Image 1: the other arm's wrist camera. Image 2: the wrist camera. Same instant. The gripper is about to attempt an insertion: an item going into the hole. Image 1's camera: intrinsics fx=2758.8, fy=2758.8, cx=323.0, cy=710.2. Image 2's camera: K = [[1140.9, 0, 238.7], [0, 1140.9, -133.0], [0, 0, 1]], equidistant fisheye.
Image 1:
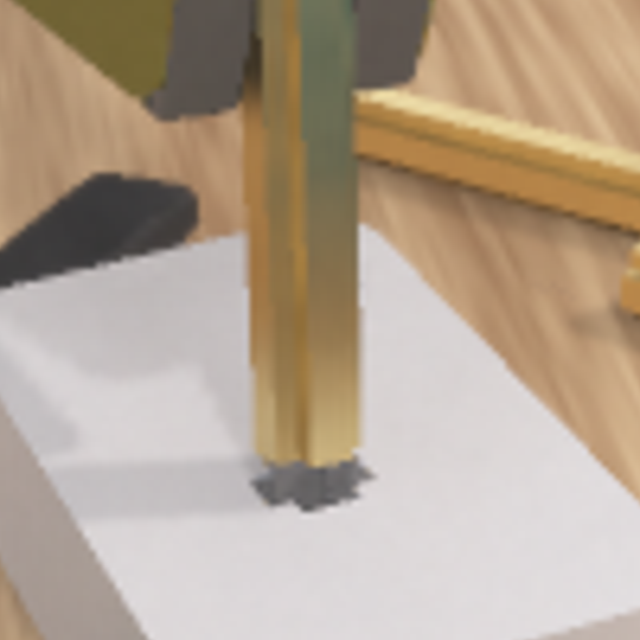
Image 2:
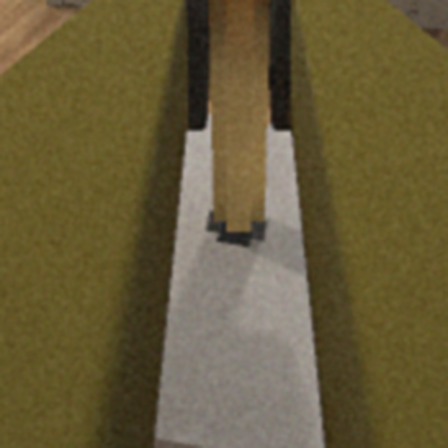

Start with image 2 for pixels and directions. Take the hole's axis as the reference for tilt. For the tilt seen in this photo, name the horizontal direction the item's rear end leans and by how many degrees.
Left, 6°
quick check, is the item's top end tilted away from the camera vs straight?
no
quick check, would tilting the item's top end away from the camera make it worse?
no
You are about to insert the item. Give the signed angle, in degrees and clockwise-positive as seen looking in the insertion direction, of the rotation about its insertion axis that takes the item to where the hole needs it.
+8°
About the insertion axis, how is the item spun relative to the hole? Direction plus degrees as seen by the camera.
CCW 8°
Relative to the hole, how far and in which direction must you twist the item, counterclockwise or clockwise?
Twist it 8° clockwise.
